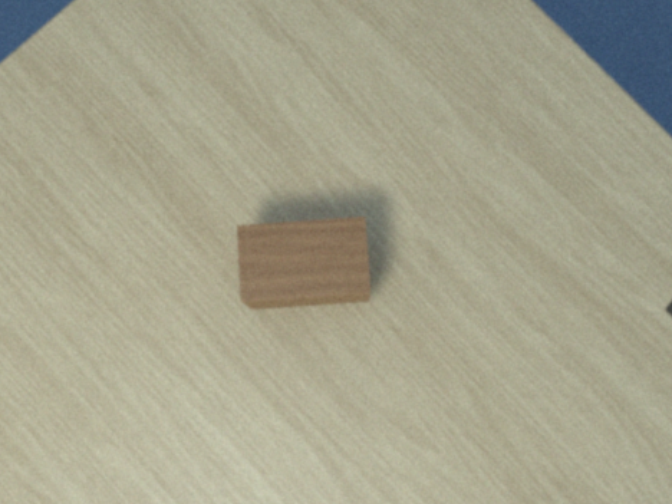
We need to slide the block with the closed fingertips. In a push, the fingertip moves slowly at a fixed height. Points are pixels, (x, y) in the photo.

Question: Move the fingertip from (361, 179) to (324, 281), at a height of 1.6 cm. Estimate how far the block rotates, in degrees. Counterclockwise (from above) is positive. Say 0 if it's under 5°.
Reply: -50
